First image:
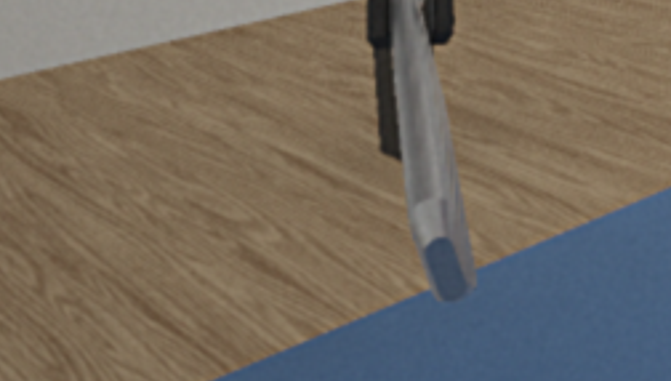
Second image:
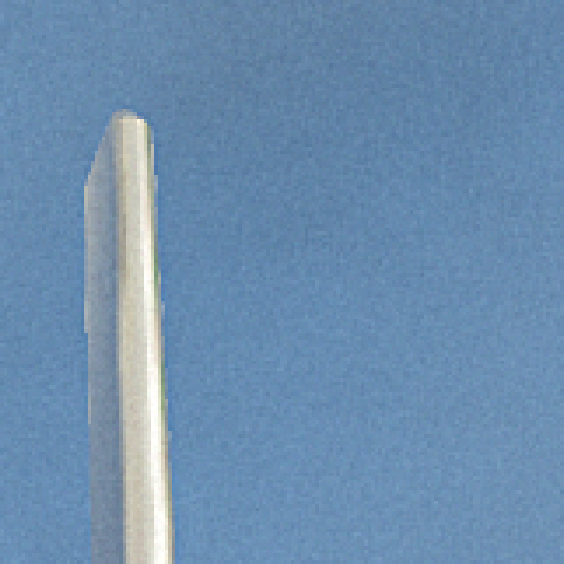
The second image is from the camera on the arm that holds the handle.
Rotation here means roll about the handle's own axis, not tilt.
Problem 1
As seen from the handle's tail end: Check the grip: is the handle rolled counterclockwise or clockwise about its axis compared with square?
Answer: Clockwise
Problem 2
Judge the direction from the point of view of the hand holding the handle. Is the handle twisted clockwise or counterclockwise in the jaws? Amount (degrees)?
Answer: 18° clockwise
